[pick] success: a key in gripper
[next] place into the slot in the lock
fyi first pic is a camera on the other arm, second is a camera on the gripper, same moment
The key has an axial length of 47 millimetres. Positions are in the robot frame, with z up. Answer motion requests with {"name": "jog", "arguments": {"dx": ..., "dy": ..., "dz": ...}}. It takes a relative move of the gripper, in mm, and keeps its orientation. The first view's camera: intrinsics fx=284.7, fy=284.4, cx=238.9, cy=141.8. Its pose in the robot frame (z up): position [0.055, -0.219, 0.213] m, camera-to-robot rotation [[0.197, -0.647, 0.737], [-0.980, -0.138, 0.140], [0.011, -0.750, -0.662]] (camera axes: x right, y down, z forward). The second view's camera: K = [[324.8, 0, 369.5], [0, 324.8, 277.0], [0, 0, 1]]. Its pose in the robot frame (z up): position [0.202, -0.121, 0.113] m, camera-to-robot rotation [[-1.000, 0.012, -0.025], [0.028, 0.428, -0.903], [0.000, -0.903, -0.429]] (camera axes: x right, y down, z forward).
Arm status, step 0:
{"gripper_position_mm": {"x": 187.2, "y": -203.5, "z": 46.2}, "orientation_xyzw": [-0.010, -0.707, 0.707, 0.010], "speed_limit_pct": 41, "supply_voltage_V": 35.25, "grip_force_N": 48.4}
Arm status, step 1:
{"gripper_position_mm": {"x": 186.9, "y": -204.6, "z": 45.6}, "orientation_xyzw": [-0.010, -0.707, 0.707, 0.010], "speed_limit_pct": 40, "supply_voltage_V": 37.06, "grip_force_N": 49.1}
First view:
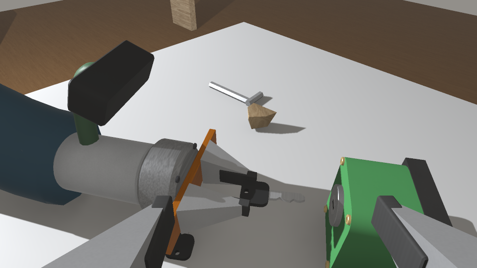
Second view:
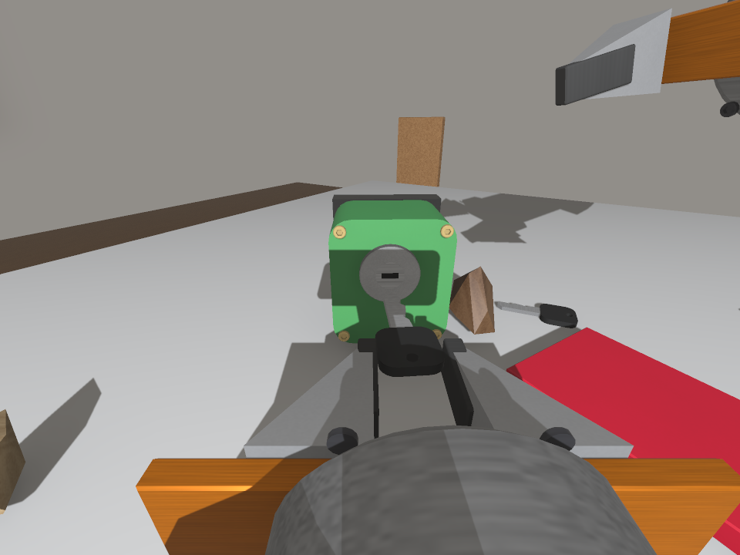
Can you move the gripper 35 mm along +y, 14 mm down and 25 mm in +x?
{"name": "jog", "arguments": {"dx": 25.0, "dy": 35.0, "dz": -14.0}}

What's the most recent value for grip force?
49.1 N
